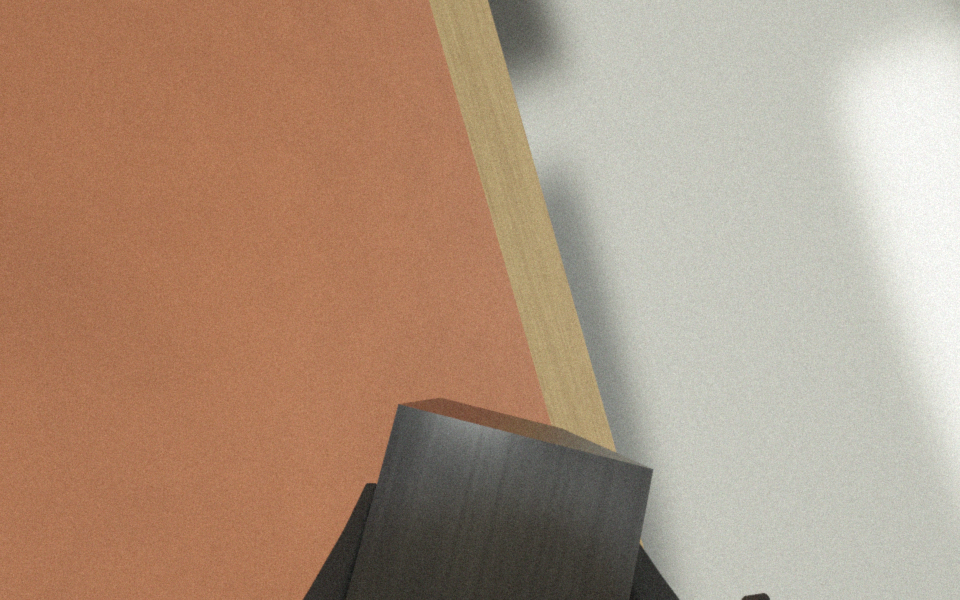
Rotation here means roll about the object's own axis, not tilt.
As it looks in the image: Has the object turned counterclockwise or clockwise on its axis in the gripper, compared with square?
clockwise
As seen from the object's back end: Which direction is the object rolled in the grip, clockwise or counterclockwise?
clockwise
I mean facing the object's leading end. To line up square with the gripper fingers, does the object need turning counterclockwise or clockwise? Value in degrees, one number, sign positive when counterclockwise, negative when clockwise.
-16
